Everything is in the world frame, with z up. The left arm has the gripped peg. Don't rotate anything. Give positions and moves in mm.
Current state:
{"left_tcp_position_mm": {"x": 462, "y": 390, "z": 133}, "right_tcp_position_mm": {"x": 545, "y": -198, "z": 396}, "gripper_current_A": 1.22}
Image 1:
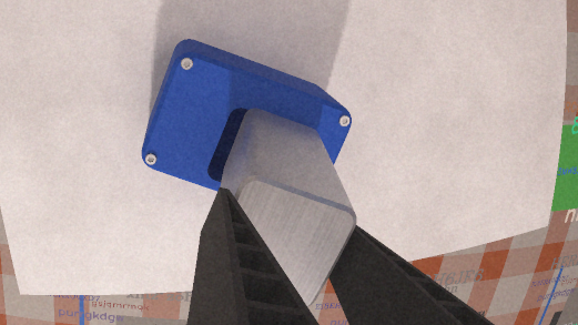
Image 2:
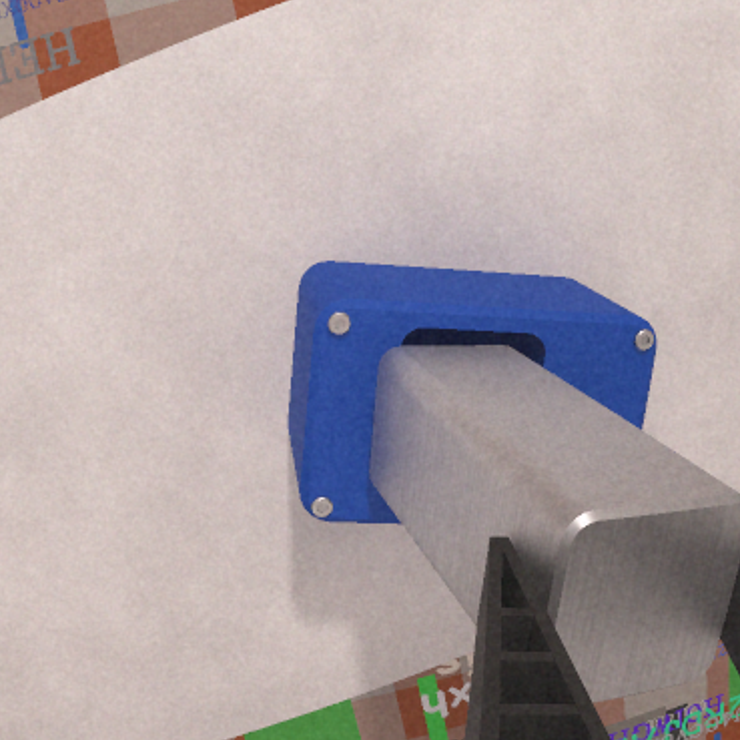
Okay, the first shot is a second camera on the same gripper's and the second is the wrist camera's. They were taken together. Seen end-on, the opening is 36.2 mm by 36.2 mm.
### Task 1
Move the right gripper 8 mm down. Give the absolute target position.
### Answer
{"x": 545, "y": -198, "z": 388}
